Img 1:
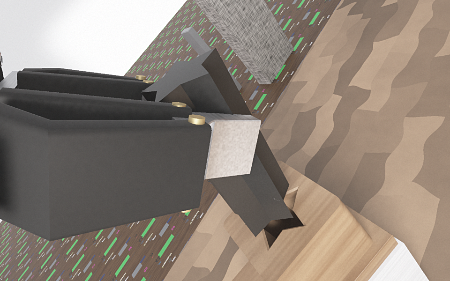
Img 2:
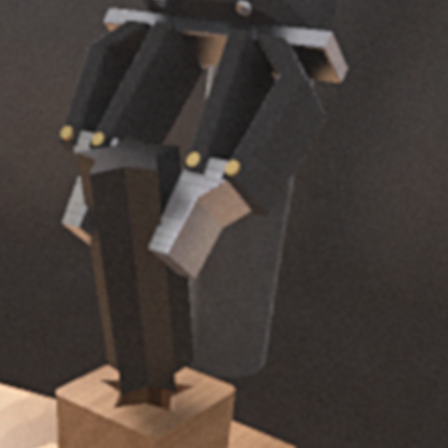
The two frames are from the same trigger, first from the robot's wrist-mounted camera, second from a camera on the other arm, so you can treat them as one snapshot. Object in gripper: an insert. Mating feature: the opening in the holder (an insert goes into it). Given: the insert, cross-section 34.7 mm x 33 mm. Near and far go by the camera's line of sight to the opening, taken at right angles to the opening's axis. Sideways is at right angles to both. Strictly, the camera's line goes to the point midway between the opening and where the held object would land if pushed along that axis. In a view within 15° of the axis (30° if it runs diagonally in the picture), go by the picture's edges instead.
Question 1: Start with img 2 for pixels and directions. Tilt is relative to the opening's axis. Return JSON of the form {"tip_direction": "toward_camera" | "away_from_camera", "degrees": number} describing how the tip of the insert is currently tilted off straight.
{"tip_direction": "away_from_camera", "degrees": 8}
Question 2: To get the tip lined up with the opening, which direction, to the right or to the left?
left
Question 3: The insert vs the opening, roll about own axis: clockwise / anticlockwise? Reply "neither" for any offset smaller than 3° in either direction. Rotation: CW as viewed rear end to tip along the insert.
neither
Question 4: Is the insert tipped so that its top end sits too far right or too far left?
left
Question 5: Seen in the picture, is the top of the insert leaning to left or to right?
left
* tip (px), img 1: [265, 206]
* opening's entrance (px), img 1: [274, 214]
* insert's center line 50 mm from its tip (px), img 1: [222, 142]
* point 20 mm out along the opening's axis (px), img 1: [255, 197]
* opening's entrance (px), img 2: [146, 390]
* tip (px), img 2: [150, 371]
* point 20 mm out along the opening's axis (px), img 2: [148, 345]
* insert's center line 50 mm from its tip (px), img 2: [137, 256]
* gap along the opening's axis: 8.6 mm
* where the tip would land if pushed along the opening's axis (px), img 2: [149, 391]
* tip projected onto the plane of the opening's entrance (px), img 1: [273, 213]
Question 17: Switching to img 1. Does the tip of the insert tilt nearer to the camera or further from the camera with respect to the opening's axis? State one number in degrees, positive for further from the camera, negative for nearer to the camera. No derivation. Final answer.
+1
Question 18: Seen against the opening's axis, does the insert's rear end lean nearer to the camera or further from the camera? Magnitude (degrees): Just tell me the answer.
nearer, 1°
